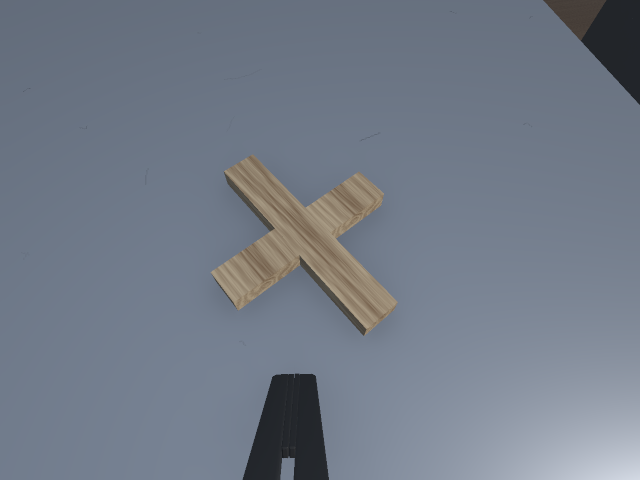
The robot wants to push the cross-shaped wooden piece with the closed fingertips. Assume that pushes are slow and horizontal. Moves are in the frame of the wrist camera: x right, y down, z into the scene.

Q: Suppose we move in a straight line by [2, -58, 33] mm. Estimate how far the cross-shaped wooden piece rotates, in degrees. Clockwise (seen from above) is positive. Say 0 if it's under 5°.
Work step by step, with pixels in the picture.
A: The push goes from [294, 377] to [301, 242].
In the picture, it goes mostly up.
The center of mass is at [302, 236].
The push's line passes through the center of mass.
Pushing up, through the center of mass, slides it with almost no turn.
Answer: 0
